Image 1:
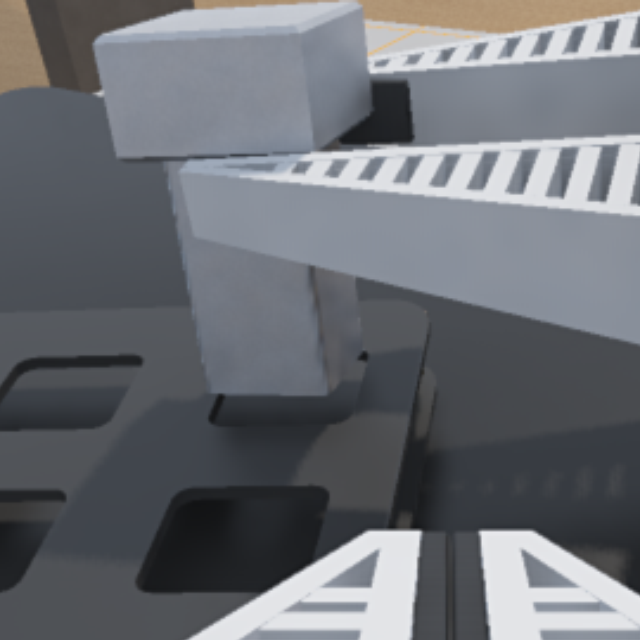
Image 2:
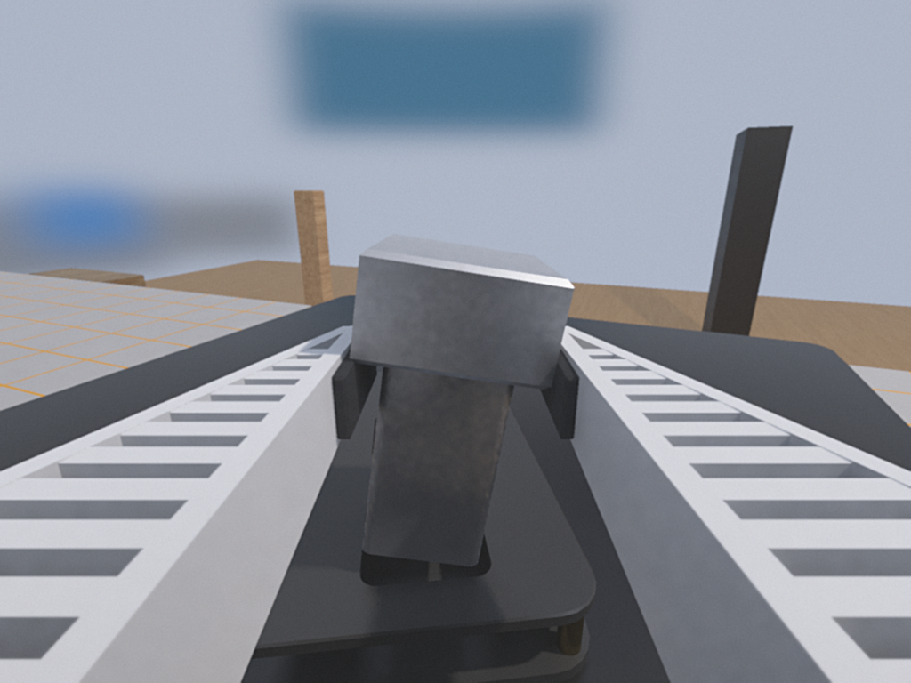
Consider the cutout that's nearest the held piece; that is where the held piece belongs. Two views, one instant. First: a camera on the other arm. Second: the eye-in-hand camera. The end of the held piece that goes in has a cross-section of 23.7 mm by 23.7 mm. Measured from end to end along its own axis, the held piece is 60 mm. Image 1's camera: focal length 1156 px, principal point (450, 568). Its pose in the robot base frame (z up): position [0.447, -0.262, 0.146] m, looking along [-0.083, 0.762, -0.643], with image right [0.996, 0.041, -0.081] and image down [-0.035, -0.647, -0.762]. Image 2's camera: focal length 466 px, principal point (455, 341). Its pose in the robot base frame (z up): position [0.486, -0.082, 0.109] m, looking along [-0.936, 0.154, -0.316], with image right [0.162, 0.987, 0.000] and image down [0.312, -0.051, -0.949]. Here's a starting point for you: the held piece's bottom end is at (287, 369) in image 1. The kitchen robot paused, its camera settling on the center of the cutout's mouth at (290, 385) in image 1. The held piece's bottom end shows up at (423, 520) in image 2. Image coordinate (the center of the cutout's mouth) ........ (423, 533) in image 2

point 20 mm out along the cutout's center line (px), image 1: (271, 288)
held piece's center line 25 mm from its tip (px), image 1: (267, 235)
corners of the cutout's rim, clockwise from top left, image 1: (237, 351), (371, 347), (350, 423), (203, 426)
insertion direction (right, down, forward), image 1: [0.08, 0.76, 0.64]
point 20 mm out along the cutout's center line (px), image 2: (421, 456)
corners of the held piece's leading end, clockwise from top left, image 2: (379, 482), (473, 495), (478, 567), (360, 552)
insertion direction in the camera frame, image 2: [0.00, 0.95, 0.32]
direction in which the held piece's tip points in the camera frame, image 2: [-0.15, 0.94, 0.29]
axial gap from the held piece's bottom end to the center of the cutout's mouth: 3 mm
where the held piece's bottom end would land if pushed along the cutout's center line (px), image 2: (423, 533)
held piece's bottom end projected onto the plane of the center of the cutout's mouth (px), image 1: (290, 385)

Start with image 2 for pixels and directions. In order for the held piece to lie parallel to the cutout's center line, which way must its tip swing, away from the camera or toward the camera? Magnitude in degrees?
away, 0.5°

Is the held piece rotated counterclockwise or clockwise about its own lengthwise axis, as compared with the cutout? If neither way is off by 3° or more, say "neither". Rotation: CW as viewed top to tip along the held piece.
clockwise

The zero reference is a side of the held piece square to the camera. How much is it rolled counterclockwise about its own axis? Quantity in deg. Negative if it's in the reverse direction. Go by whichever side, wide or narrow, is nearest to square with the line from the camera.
+2.4

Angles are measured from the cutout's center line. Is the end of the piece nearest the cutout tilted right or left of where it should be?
left
